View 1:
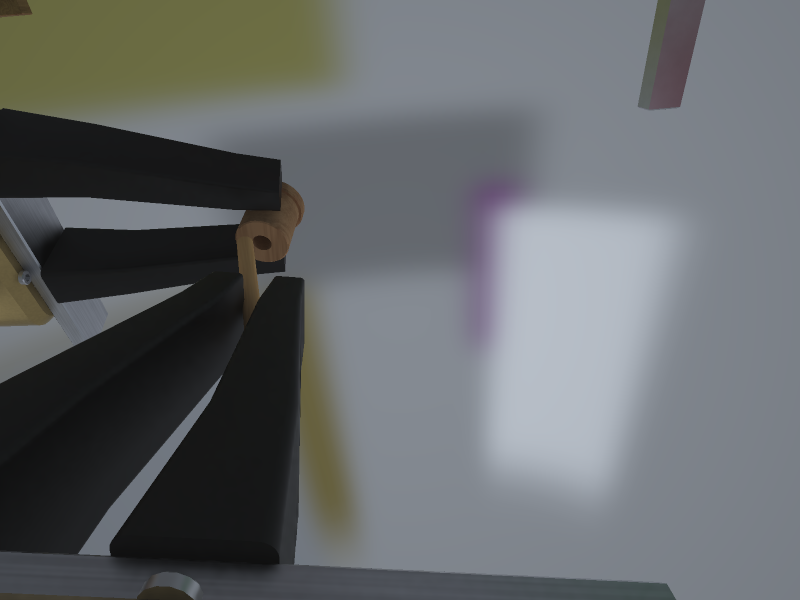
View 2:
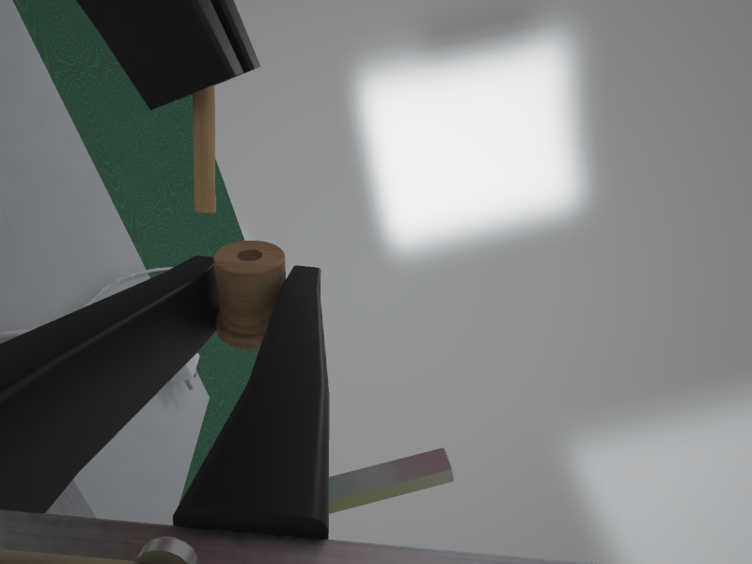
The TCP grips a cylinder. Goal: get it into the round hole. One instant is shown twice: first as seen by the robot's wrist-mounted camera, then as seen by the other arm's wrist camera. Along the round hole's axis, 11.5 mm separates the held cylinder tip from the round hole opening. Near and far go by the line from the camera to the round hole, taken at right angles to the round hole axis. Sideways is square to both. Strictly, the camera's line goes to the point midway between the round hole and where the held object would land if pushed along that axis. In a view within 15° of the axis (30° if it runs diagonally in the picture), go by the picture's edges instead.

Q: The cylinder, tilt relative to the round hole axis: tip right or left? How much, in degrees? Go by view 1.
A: 17 degrees left
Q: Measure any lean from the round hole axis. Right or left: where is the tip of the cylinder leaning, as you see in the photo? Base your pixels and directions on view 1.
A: left
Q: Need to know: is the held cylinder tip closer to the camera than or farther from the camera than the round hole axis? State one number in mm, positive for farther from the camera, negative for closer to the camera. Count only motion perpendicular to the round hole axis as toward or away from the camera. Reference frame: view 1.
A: -8.5
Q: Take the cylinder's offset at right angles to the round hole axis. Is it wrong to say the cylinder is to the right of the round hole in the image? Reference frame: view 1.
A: Yes
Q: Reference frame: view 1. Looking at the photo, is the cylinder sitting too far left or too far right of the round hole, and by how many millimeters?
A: Too far left, 5.2 mm
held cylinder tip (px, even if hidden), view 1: [244, 241]
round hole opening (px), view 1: [262, 242]
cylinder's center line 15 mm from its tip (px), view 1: [248, 273]
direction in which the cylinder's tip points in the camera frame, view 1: [-0.29, -0.71, 0.64]
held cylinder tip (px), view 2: [205, 213]
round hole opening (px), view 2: [249, 255]
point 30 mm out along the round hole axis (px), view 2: [241, 139]
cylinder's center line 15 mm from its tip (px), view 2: [204, 150]
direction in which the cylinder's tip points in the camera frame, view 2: [-0.08, 0.97, 0.23]
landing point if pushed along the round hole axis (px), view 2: [210, 254]
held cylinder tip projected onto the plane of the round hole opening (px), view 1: [253, 219]
